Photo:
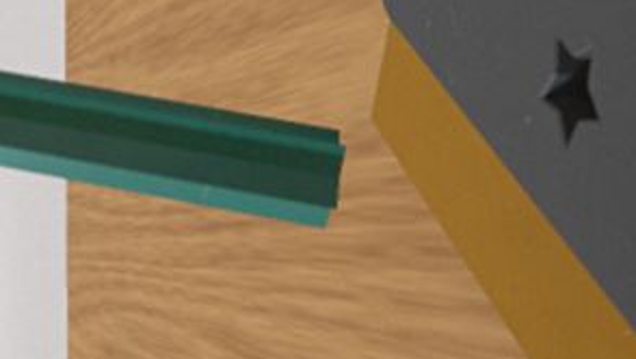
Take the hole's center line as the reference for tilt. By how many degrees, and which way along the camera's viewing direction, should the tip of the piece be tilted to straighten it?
10° away from the camera

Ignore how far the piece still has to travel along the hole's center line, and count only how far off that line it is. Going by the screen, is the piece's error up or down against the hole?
The error is down on the screen.

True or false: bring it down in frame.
False

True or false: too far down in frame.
True

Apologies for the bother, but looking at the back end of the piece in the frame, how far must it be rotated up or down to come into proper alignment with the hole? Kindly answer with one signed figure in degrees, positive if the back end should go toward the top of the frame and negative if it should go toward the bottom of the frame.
-9°

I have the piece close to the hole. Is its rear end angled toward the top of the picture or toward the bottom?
Top

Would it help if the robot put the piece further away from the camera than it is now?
No
